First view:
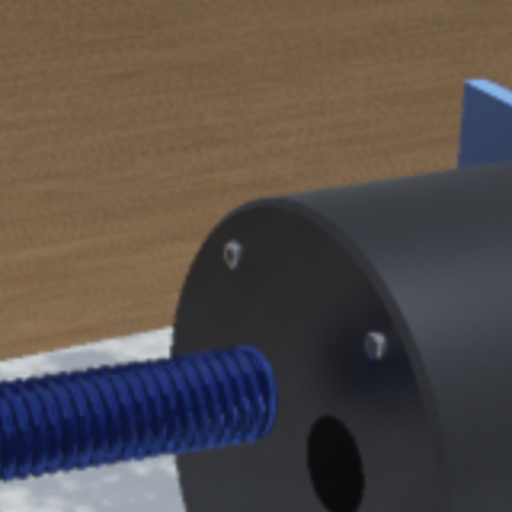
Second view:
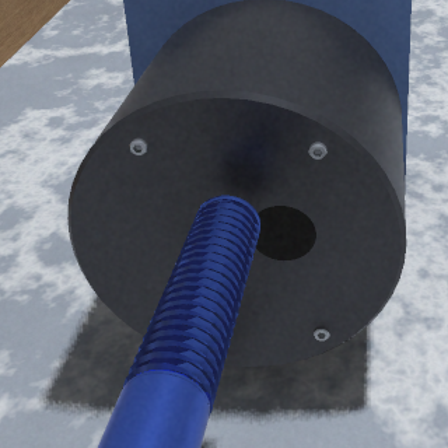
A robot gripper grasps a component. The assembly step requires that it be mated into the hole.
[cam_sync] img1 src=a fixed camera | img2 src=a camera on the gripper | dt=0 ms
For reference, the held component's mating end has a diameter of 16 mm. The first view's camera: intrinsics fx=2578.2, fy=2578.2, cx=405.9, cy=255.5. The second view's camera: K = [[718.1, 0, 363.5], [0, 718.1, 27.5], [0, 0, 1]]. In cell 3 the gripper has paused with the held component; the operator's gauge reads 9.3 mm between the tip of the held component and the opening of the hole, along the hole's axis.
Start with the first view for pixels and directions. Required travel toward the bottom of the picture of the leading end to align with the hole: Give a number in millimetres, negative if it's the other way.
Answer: 14.6
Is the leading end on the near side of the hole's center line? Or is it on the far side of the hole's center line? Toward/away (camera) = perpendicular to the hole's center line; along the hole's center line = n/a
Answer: Far side
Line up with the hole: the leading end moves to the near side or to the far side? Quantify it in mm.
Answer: 4.7 mm to the near side
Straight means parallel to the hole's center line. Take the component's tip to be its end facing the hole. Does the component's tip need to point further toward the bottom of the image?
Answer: No
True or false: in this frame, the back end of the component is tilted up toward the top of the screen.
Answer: True
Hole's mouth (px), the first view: [335, 467]
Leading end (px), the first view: [254, 392]
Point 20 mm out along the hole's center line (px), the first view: [229, 490]
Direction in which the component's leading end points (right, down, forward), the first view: [0.82, -0.10, 0.56]
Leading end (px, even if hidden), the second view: [228, 221]
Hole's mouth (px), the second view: [282, 233]
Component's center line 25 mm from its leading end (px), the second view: [203, 295]
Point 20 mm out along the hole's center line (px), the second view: [270, 290]
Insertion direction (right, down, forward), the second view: [0.03, -0.39, 0.92]
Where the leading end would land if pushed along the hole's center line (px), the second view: [236, 198]
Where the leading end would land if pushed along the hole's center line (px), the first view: [302, 382]
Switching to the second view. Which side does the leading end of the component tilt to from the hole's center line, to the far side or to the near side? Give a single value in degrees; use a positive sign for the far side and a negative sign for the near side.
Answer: 2
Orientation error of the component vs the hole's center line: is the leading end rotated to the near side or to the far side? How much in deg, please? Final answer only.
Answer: 2 degrees to the far side
